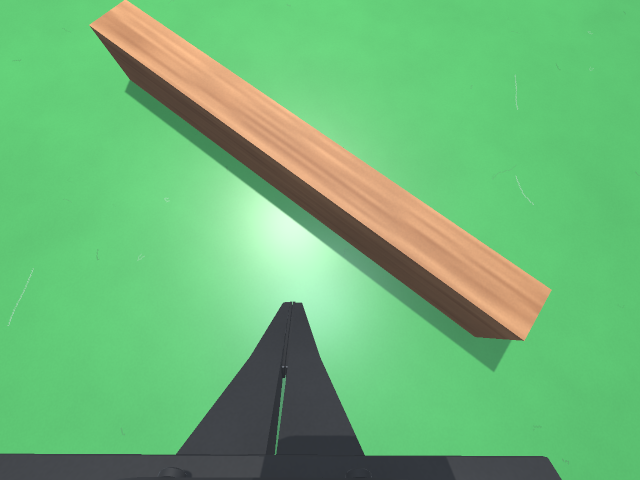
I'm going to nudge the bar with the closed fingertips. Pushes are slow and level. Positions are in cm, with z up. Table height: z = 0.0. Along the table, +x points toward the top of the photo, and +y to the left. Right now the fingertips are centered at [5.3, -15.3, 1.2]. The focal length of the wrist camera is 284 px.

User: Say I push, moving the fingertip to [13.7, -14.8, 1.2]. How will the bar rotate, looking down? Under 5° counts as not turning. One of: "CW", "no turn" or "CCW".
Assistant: no turn

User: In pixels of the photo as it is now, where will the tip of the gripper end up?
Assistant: [287, 125]

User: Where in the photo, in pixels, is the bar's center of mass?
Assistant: [292, 160]
